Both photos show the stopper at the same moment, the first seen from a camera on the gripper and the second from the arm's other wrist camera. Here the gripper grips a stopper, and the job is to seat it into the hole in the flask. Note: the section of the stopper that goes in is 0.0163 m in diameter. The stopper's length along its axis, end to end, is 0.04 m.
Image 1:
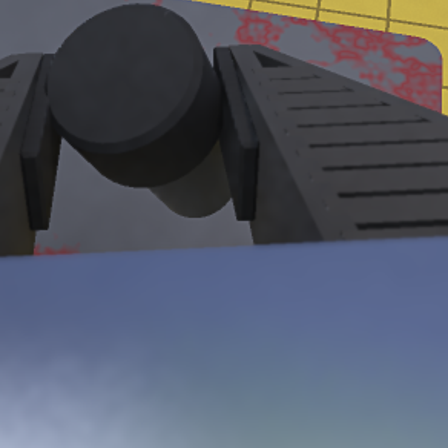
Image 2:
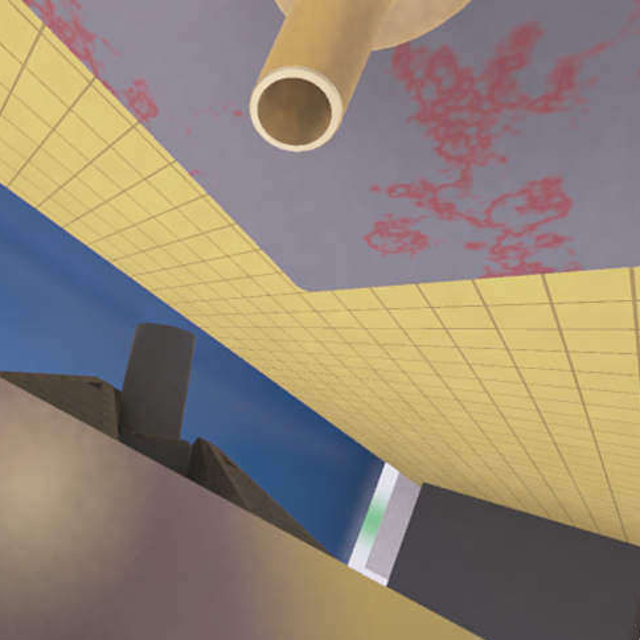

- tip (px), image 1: (197, 176)
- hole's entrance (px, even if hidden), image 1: (199, 331)
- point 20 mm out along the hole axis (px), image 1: (196, 311)
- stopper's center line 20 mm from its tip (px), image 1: (163, 131)
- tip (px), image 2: (165, 332)
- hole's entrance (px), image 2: (293, 114)
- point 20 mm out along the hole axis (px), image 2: (260, 189)
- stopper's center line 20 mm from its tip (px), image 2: (150, 411)
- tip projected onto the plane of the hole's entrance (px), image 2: (248, 146)
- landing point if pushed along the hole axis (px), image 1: (204, 264)

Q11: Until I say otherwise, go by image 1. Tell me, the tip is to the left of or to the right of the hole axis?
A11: right

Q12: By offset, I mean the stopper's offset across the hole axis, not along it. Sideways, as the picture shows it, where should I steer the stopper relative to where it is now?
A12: Further left

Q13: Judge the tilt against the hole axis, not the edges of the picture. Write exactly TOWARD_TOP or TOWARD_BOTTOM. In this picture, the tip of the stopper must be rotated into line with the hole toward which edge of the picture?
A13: TOWARD_BOTTOM

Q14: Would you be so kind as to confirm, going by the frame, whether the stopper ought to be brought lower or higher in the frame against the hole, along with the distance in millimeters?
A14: Lower, 15.3 mm

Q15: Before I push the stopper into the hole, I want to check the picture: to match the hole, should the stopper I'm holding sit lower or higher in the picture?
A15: lower

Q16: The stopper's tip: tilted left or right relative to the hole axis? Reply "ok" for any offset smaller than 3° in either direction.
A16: right

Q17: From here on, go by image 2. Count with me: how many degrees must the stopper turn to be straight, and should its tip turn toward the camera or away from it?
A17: 2.4 degrees, away from the camera.
